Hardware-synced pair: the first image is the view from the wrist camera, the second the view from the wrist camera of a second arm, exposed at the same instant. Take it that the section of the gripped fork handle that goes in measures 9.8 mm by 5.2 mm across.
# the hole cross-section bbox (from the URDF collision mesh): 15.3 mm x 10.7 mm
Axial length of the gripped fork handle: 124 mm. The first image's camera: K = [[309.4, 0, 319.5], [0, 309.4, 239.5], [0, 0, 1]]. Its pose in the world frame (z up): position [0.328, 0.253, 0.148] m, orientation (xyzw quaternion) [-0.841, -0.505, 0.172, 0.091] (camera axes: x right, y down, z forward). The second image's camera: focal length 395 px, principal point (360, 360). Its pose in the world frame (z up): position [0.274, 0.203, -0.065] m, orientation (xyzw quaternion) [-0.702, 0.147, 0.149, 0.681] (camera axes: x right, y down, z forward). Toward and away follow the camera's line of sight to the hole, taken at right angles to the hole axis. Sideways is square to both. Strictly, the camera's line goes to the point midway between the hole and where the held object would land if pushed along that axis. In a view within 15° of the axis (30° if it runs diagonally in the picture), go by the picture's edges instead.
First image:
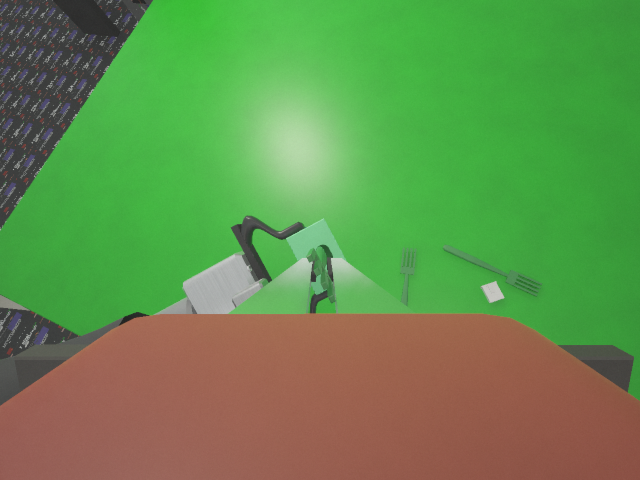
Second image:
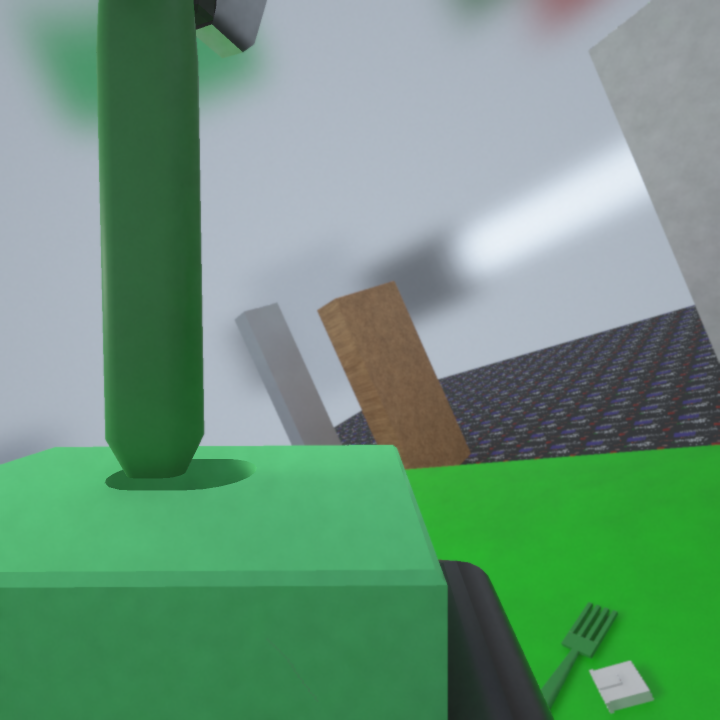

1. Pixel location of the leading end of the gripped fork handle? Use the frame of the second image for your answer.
(157, 473)
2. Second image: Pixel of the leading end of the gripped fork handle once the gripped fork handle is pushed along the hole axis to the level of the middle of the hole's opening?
(157, 476)
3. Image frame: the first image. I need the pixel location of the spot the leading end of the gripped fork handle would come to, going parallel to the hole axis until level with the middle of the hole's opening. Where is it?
(321, 252)
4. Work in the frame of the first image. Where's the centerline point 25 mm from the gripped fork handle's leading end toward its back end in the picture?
(321, 255)
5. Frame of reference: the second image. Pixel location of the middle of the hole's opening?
(184, 472)
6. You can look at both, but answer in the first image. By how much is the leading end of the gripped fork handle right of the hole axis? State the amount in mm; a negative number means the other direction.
-2.2
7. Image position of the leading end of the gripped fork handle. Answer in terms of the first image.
(321, 252)
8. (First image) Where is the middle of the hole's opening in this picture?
(324, 254)
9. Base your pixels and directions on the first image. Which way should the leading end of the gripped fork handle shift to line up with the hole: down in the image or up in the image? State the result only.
Down
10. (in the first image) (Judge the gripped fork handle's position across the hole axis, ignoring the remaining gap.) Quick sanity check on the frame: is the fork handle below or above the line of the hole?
Above
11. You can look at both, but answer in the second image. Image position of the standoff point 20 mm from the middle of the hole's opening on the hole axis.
(181, 288)
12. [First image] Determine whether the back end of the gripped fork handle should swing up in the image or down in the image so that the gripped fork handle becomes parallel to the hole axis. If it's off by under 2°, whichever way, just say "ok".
ok
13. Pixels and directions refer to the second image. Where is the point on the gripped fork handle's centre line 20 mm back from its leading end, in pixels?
(153, 284)
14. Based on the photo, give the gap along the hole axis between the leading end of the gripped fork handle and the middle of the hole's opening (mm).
0.3
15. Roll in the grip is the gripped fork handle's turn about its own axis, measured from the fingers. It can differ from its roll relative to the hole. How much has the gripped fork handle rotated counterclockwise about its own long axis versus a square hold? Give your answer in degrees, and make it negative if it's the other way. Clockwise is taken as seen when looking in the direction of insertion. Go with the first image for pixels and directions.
+28
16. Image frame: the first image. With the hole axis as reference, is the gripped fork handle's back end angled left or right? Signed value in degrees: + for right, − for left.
0
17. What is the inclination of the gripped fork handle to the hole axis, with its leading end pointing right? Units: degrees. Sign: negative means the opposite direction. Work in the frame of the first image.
0
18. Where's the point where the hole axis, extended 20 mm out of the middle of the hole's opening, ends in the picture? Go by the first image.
(324, 256)
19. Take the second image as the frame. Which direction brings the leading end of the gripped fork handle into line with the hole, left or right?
Right
